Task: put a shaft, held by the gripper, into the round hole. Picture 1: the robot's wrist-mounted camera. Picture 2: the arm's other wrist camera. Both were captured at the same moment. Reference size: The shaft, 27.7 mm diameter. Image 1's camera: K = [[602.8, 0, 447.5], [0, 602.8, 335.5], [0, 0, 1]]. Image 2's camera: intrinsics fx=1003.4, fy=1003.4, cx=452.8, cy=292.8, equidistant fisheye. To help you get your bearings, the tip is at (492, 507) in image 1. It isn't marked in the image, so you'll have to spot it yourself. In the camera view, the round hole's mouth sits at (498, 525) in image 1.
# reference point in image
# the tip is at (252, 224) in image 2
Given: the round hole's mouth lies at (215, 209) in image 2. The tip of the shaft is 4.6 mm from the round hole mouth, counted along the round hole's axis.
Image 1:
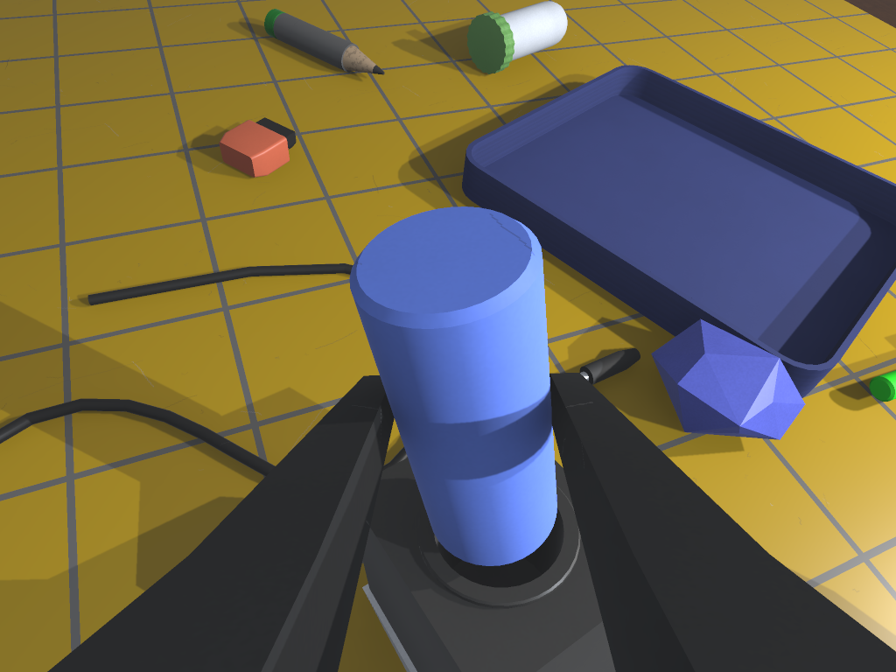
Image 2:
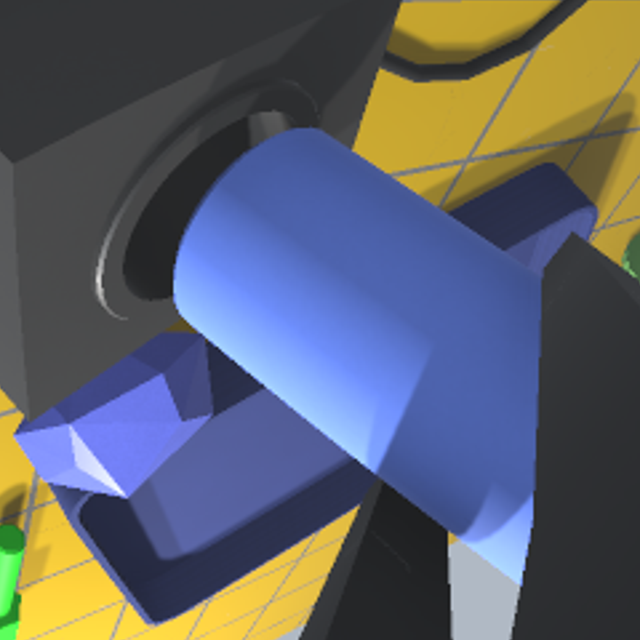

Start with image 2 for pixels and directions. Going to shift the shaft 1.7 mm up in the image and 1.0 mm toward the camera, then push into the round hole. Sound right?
Not yet. That move goes the wrong way. Tilt the shaft's tail end 5° down in the image and 6° away from the camera, pivoting on its tip. Move the shaft 1.7 mm down in the image and 1.0 mm toward the camera. Then guide it straight in.
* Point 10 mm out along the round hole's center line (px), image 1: (499, 498)
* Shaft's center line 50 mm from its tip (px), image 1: (460, 343)
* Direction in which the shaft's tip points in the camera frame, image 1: [0.15, 0.72, 0.68]
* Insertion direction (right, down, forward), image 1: [0.04, 0.77, 0.63]
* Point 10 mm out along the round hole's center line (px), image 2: (272, 261)
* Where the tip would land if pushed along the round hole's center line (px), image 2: (227, 201)
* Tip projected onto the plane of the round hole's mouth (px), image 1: (492, 519)

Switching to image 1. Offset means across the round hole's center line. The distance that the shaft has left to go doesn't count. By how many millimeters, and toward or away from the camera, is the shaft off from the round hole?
1.4 mm away from the camera.

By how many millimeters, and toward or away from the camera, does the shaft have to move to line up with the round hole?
1.4 mm toward the camera.
